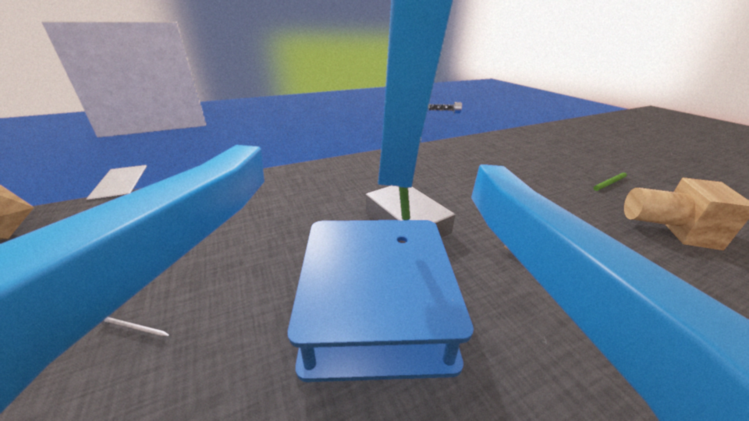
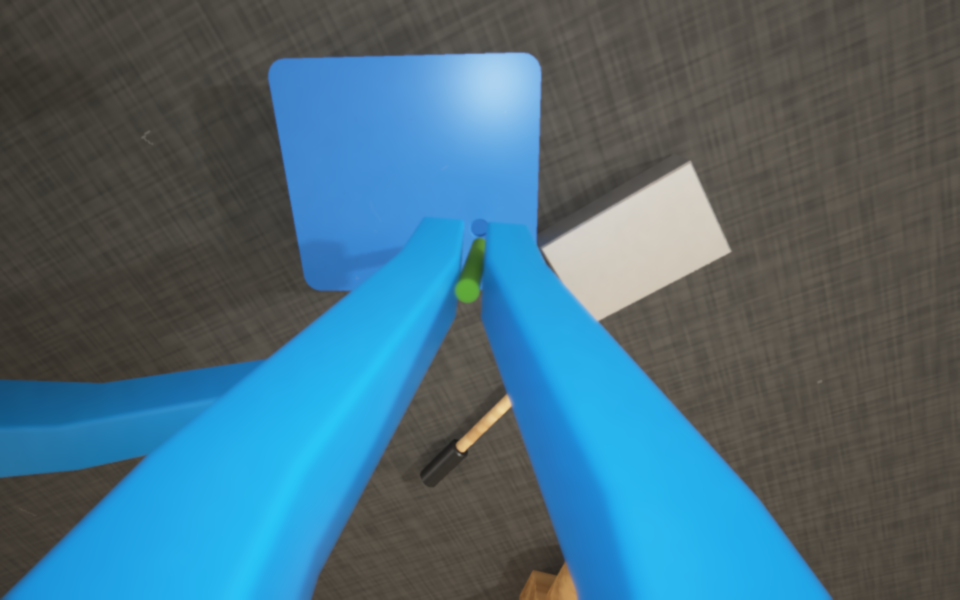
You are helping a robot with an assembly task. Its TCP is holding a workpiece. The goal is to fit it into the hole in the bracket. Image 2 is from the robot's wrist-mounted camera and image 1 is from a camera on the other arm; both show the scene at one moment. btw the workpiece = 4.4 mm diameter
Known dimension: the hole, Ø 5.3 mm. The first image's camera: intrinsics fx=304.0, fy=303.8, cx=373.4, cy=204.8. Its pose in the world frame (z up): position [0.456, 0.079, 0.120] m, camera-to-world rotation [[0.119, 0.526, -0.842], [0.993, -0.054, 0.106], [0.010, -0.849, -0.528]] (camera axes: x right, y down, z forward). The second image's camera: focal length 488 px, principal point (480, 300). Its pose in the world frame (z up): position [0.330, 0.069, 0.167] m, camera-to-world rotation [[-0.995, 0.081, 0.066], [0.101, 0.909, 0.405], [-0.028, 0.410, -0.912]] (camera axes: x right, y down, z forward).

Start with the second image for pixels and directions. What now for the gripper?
Swing the workpiece's back end 7.8 deg farther from the camera, pivoting on its leading end. Move the workpiece 0.5 mm left and 1.1 mm closer to the camera. Then slide it straight in.
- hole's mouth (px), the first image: (402, 239)
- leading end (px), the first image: (406, 217)
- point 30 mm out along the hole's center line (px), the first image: (406, 186)
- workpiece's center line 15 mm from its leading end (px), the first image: (403, 191)
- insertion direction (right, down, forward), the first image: [-0.01, 0.85, 0.53]
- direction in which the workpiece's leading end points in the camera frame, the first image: [0.13, 0.83, 0.54]
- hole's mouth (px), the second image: (479, 228)
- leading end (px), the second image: (479, 245)
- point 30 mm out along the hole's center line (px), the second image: (475, 262)
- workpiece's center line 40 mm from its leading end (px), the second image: (470, 280)
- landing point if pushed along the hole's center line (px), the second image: (480, 232)
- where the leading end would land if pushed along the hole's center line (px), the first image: (404, 238)
